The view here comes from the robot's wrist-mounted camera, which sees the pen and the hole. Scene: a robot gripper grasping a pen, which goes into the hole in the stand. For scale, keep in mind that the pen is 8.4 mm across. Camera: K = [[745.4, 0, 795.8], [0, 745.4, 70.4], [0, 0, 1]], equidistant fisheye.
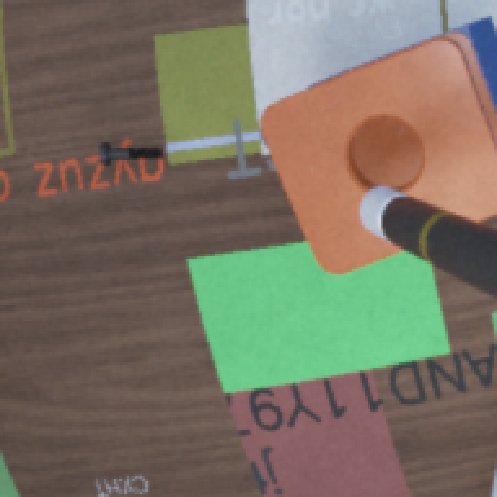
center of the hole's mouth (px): (384, 156)
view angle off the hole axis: 14 degrees
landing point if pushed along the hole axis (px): (393, 186)
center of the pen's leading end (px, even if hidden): (380, 209)

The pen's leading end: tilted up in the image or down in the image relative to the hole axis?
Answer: down

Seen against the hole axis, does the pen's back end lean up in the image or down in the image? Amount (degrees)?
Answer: 2 degrees up

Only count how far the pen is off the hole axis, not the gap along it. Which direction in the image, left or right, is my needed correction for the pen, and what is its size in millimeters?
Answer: Left, 1.2 mm
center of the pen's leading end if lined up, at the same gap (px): (369, 175)
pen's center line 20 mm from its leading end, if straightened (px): (360, 244)
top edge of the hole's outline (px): (381, 117)

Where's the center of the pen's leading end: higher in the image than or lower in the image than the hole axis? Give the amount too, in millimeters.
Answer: 6.0 mm lower

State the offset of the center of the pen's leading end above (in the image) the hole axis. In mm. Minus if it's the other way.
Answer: -6.0
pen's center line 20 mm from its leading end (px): (426, 231)
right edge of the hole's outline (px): (421, 154)
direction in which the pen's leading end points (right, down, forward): [-0.80, -0.02, 0.60]

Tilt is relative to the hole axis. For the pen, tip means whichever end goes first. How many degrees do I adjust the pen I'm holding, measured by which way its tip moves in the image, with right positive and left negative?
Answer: 30°

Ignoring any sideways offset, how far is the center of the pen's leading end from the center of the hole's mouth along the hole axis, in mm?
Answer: Unclear from nearly end-on: roughly 8 to 24 mm. A side view would help.
